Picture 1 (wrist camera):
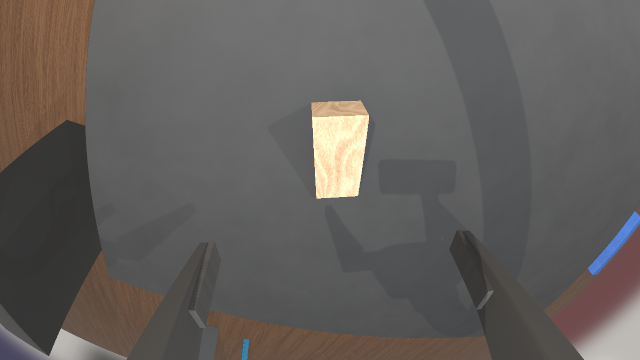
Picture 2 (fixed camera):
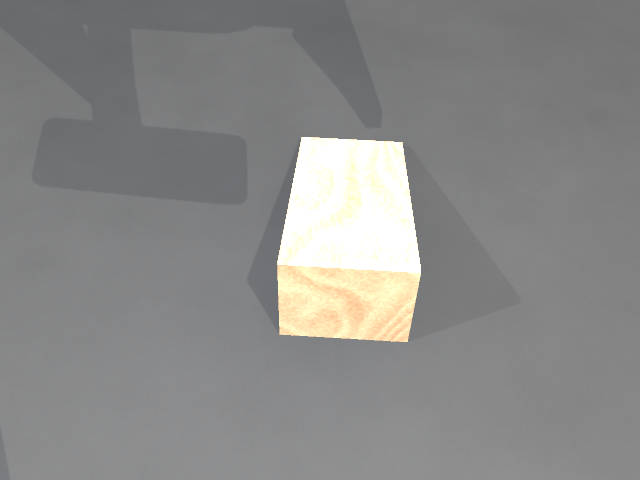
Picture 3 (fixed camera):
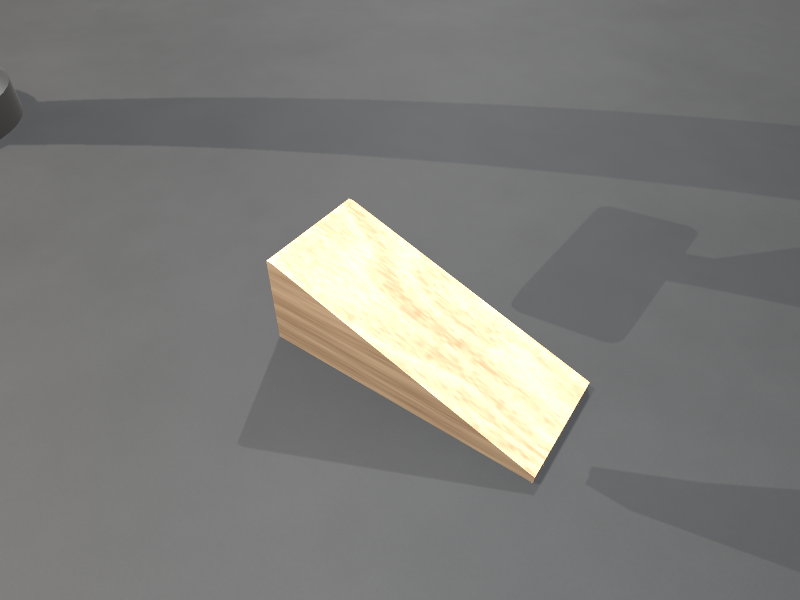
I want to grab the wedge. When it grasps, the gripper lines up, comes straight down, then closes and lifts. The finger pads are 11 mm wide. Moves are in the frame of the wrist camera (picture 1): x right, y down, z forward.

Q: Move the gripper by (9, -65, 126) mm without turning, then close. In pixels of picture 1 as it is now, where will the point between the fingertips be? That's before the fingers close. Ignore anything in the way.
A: (339, 131)

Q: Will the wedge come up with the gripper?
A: Yes.

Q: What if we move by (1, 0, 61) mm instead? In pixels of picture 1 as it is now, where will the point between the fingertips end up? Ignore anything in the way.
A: (334, 223)

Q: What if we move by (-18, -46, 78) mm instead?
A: (303, 147)

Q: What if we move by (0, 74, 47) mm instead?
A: (332, 347)

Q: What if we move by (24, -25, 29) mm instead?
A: (385, 179)

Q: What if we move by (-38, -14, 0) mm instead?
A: (238, 210)

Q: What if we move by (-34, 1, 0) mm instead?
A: (249, 248)

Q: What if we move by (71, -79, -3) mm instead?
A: (498, 57)

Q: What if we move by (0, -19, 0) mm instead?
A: (340, 197)
